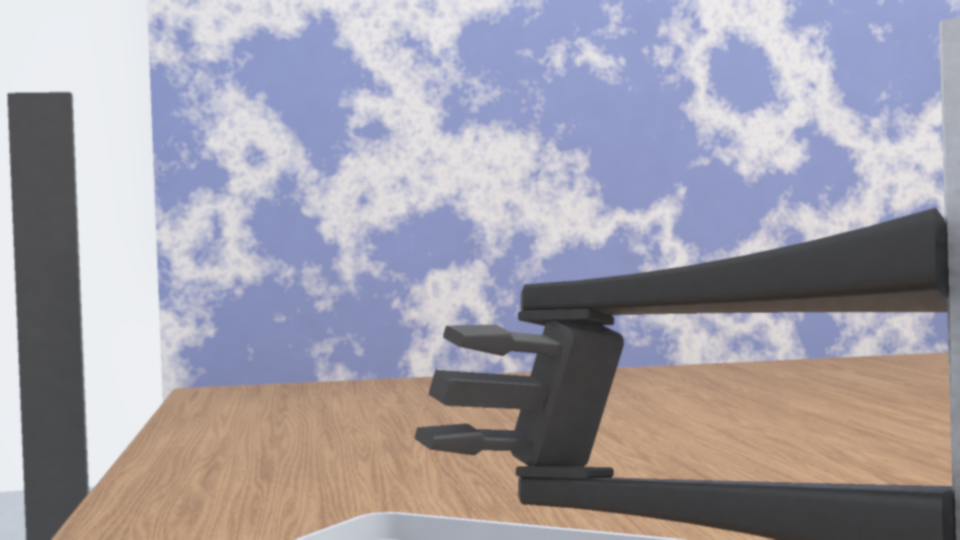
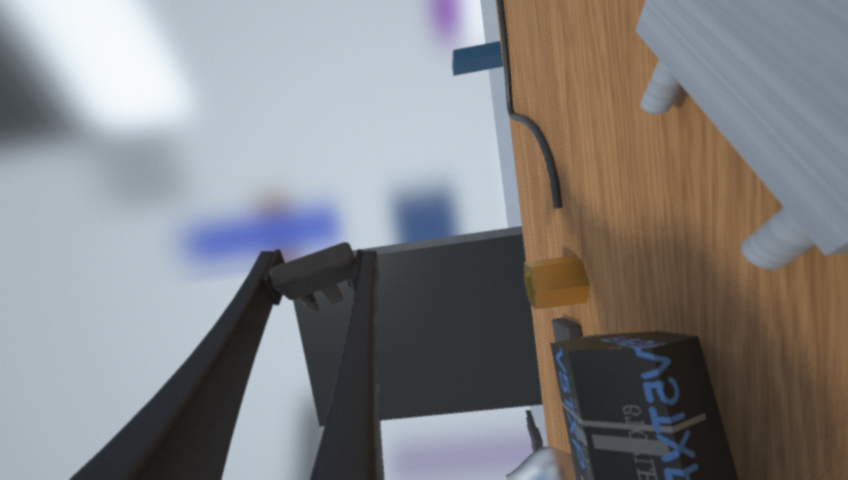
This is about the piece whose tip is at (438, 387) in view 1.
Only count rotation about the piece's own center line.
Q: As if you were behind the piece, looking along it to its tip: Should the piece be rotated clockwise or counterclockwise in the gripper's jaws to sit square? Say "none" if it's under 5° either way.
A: Clockwise
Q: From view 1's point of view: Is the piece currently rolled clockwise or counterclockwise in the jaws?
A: Clockwise
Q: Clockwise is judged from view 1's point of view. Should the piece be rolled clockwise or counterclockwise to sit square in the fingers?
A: Counterclockwise
